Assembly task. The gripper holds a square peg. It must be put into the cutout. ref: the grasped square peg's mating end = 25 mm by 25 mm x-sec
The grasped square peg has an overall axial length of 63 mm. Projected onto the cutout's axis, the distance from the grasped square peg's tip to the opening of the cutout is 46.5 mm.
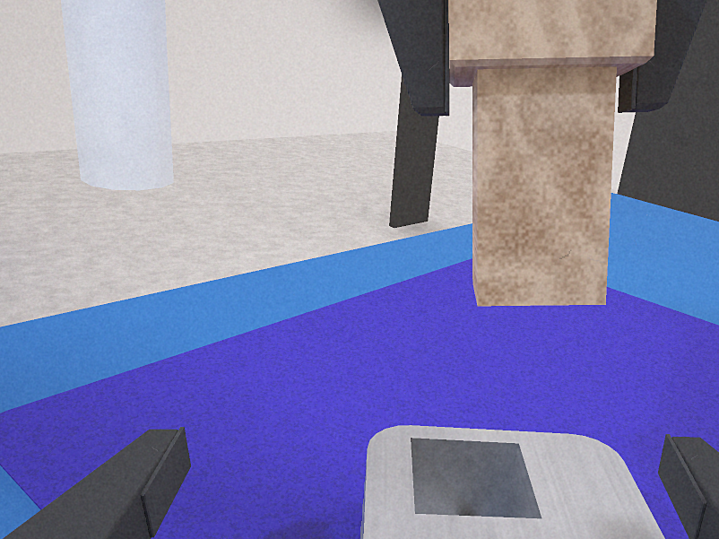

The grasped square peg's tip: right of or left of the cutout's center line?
Right
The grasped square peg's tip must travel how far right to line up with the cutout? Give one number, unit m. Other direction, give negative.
-0.0066
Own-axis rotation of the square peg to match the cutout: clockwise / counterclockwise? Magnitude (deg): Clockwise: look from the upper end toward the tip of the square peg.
Counterclockwise, 5.4 degrees
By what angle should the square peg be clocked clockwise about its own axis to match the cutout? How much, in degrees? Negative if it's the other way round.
-5.4
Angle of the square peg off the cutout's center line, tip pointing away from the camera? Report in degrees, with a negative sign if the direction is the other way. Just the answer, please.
-9.7
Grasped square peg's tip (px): (533, 293)
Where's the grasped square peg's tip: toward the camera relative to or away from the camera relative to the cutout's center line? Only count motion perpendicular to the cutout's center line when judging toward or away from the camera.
Away
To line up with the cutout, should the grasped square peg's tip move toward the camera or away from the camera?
Toward
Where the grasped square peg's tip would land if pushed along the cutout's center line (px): (500, 469)
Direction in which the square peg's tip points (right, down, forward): [0.02, 0.97, 0.24]
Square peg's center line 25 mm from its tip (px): (535, 173)
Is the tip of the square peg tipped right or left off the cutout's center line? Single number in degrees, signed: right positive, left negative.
8.9
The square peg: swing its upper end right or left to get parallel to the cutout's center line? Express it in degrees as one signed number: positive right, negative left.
8.9
